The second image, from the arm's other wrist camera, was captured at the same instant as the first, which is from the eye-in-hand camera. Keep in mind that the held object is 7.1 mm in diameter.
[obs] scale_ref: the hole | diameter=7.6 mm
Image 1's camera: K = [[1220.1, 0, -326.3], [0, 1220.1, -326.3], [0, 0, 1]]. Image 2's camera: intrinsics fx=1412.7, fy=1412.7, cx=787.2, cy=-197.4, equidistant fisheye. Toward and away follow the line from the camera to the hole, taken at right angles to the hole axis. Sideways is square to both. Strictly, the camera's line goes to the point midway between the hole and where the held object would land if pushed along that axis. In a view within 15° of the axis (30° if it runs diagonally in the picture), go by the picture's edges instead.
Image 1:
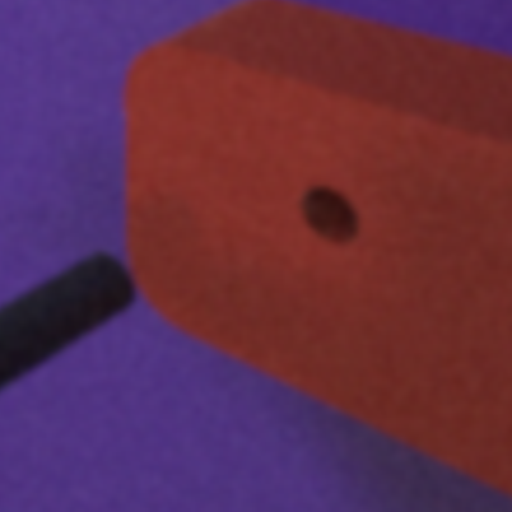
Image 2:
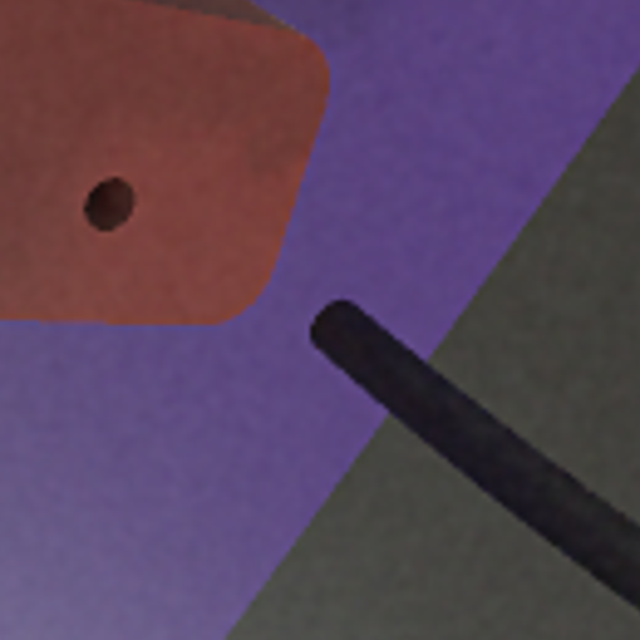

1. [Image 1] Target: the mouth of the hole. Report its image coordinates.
[329, 215]
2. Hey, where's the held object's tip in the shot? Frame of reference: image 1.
[109, 281]
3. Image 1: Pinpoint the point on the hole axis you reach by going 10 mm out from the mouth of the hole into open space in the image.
[294, 242]
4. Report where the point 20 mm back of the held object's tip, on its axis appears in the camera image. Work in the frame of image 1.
[10, 341]
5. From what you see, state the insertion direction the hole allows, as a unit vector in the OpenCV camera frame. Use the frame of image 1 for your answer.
[0.79, -0.09, 0.61]
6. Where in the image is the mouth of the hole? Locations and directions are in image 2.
[110, 204]
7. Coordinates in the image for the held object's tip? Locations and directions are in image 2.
[334, 324]
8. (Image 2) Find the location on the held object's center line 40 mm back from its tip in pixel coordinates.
[574, 519]
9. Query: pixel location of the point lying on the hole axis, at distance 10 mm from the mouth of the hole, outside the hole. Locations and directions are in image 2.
[148, 240]
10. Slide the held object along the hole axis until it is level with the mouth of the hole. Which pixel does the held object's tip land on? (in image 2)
[187, 203]
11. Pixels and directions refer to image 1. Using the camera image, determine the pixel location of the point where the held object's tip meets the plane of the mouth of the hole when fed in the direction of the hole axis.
[241, 189]
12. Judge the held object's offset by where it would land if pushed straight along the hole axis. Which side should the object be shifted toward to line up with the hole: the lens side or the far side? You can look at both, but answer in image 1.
the lens side
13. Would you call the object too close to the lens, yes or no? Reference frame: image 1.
No
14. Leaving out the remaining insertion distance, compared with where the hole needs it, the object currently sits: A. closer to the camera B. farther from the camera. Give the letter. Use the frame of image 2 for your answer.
B
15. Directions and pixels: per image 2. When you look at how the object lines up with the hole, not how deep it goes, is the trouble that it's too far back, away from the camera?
Yes
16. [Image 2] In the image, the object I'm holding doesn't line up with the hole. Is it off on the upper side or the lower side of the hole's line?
upper
